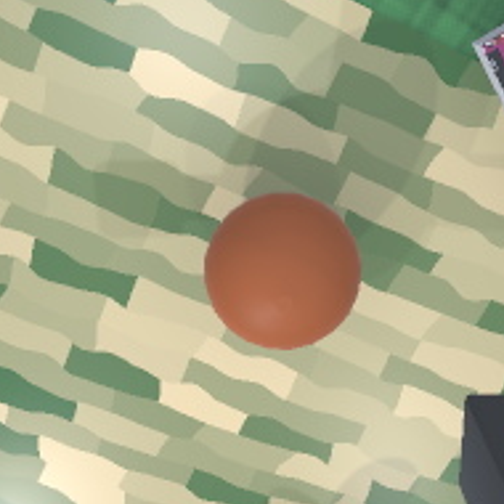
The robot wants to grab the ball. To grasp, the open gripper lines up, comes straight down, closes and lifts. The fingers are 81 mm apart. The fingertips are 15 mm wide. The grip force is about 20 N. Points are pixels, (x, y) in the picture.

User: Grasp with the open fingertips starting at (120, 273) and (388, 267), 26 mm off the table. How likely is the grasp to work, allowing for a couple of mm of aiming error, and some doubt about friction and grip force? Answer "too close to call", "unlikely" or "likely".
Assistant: likely
